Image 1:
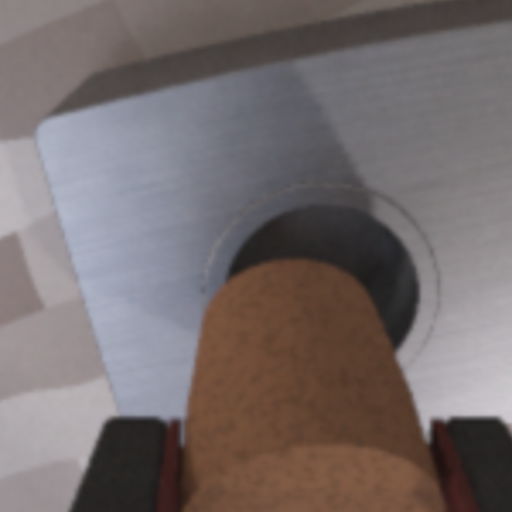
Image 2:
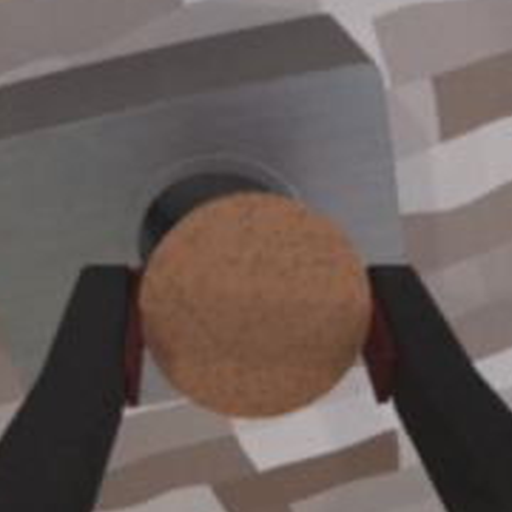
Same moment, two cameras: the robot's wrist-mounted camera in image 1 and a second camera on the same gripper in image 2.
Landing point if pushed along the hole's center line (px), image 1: x=286, y=304
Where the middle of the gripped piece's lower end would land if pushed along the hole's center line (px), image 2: x=245, y=240
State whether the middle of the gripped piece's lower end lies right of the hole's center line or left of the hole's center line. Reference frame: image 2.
Right
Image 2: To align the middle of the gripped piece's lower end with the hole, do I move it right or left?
Left
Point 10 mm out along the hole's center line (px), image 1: x=327, y=322
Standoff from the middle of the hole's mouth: 10.2 mm
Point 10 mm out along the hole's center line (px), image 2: x=217, y=267
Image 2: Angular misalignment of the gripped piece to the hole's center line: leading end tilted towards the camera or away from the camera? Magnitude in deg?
Away, 19°
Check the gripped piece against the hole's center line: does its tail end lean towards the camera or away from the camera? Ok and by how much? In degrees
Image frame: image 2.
Towards, 19°
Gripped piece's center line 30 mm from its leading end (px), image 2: x=253, y=296
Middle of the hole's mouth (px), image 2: x=216, y=244
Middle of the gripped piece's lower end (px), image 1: x=288, y=328
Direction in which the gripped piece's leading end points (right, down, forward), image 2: [0.04, -0.14, 0.99]
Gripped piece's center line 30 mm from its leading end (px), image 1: x=306, y=475
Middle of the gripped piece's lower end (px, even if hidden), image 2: x=248, y=263
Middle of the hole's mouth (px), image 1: x=322, y=299
